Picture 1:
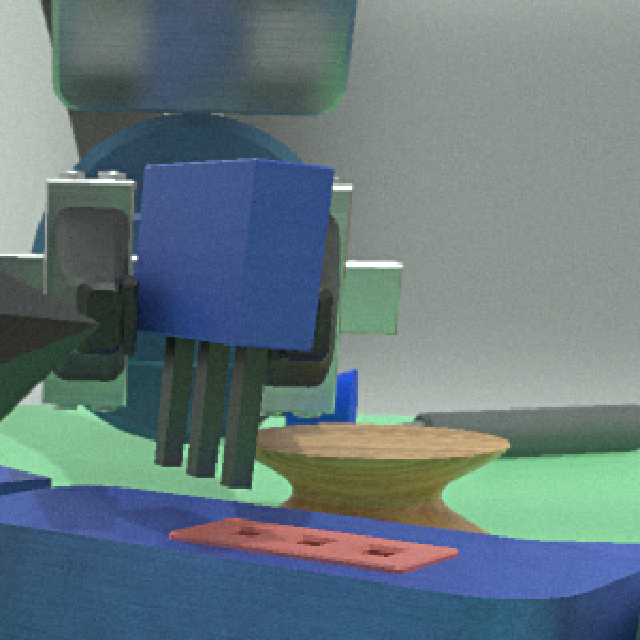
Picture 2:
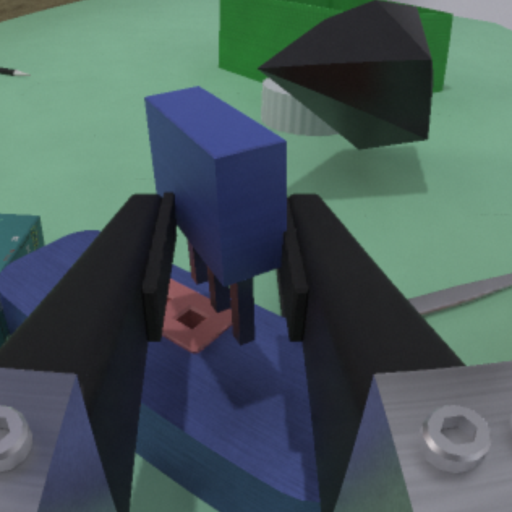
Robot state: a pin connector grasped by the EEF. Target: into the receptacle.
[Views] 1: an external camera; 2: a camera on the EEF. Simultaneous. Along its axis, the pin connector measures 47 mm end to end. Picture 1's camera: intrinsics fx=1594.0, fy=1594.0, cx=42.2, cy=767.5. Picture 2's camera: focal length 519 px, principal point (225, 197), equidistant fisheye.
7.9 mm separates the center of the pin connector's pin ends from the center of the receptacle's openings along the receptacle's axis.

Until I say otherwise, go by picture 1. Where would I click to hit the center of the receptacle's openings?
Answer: (309, 540)
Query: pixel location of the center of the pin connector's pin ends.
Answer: (200, 476)
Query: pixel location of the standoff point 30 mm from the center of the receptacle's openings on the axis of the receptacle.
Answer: (320, 340)
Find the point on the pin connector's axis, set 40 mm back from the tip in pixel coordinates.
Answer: (229, 215)
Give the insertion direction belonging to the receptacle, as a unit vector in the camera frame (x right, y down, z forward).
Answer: [0.00, 0.95, 0.32]
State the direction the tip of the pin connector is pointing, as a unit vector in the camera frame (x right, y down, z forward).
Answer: [-0.08, 0.95, 0.29]
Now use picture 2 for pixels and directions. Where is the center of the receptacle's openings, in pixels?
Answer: (156, 297)
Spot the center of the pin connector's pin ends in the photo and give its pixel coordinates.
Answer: (220, 306)
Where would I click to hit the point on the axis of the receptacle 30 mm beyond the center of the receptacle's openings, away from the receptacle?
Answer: (151, 196)
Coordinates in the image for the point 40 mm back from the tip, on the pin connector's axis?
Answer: (208, 148)
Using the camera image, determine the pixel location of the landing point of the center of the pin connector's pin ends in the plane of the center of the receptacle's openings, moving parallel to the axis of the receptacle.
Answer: (220, 331)
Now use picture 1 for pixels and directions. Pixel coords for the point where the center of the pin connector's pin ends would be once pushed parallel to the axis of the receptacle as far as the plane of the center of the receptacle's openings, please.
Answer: (198, 524)
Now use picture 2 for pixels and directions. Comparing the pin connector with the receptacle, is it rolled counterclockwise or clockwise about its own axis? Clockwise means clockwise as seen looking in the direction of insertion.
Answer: Clockwise
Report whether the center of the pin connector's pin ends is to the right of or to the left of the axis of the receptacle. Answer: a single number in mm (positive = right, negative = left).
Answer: 16
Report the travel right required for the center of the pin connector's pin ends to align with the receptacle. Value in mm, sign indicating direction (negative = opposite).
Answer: -16
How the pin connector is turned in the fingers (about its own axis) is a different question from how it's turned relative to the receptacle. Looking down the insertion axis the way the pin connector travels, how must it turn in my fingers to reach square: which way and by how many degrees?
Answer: Clockwise, 25 degrees
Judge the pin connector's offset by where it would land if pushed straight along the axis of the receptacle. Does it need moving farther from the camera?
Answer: Yes.
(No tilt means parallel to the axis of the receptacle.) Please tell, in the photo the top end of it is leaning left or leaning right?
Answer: left
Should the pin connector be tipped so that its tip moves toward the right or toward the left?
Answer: Its tip should move toward the left.
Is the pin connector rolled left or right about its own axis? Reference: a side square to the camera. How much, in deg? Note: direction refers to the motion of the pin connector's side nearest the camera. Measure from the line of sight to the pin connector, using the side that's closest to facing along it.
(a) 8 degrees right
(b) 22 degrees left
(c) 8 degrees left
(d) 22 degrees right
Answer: d
